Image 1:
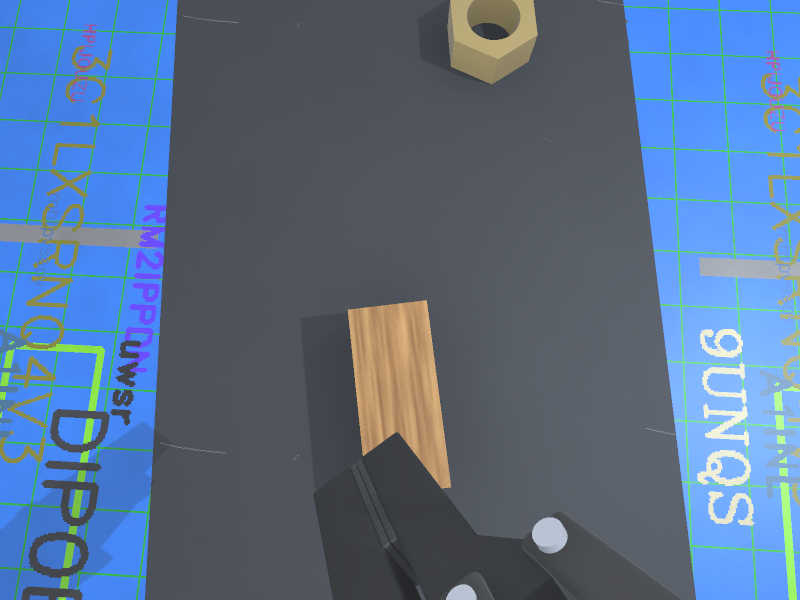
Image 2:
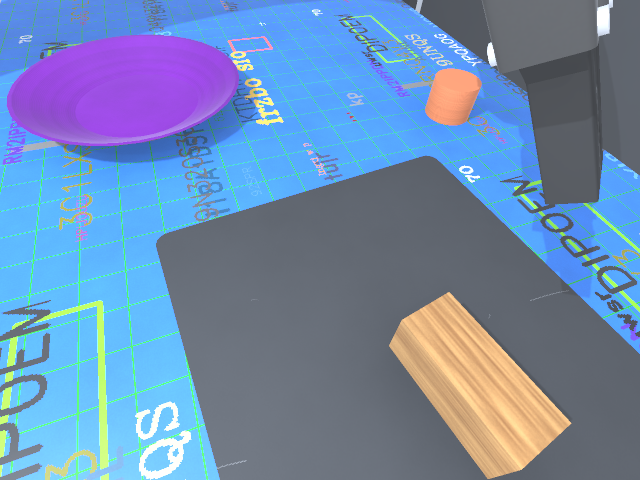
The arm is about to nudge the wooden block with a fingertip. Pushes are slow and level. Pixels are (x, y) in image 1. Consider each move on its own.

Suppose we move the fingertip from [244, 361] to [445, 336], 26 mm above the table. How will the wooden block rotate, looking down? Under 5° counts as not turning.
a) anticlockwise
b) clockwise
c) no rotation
b

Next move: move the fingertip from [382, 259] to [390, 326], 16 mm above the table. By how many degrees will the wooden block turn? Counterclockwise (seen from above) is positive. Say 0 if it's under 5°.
0

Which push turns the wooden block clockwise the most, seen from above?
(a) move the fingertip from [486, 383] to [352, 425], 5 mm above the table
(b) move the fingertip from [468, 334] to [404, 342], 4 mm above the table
(a)
